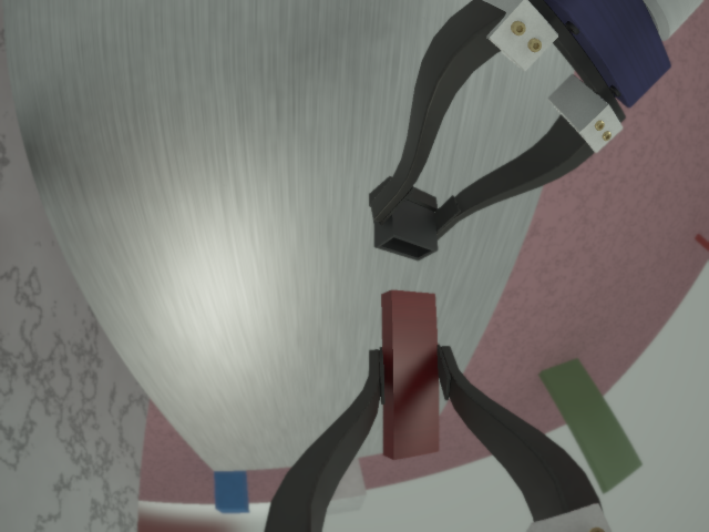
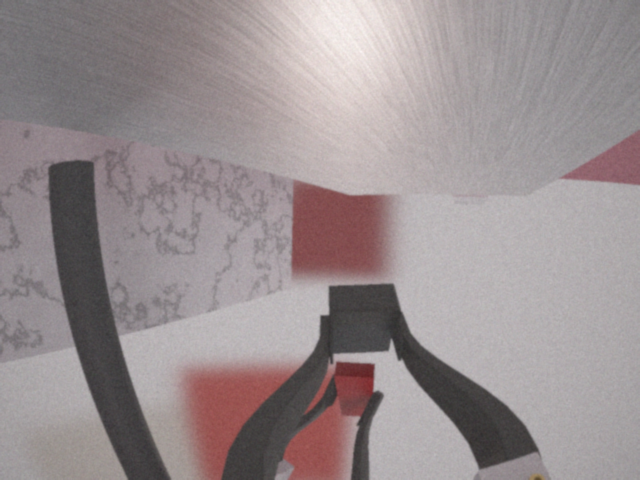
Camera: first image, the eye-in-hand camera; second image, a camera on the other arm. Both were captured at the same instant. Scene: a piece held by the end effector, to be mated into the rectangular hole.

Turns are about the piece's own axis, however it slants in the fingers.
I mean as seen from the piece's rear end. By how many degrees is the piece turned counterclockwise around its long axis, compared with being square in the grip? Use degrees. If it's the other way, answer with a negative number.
-26.8
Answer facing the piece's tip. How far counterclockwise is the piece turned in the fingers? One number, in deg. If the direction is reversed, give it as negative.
26.8
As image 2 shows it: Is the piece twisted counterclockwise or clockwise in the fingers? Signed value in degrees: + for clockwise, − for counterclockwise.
-26.8
